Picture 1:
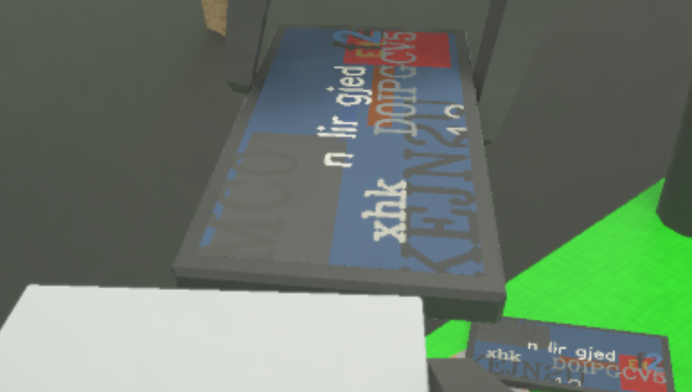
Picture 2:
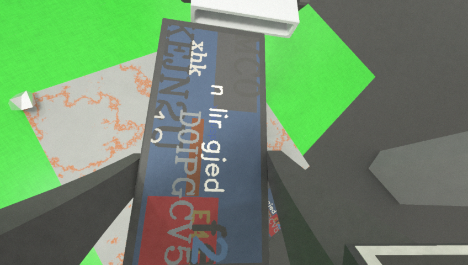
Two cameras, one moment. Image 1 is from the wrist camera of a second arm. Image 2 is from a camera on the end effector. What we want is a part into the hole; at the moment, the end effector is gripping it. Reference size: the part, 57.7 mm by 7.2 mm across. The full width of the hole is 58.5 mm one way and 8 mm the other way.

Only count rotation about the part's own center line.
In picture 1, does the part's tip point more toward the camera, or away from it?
toward

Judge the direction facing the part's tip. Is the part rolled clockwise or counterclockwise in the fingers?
counterclockwise

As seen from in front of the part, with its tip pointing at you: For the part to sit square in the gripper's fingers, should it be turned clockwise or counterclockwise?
clockwise

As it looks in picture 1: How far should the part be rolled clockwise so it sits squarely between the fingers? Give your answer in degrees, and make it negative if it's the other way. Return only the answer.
+11.8
